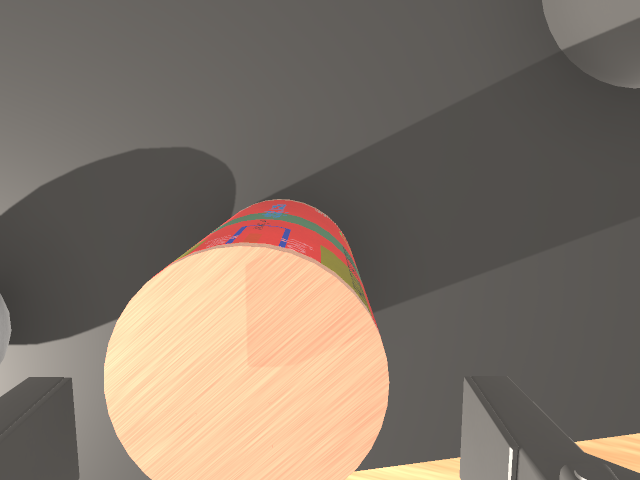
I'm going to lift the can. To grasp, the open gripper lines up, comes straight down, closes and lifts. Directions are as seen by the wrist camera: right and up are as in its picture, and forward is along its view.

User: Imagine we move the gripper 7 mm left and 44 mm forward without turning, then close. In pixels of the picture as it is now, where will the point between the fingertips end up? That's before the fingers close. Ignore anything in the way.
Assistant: (260, 374)

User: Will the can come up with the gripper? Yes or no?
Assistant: Yes
